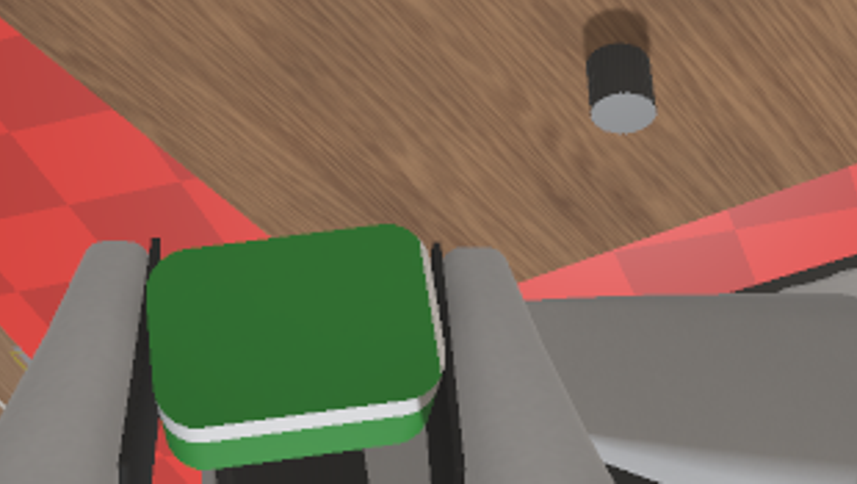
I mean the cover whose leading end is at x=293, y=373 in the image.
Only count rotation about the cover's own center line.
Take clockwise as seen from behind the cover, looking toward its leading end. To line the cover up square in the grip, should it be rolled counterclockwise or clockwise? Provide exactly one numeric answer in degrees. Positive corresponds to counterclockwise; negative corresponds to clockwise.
-8

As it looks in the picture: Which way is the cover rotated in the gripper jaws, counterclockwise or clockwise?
counterclockwise

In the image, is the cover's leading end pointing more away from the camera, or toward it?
away

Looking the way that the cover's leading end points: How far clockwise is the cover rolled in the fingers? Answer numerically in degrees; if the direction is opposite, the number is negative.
-8

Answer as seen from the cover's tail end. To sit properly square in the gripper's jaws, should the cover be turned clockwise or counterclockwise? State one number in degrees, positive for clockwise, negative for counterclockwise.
8
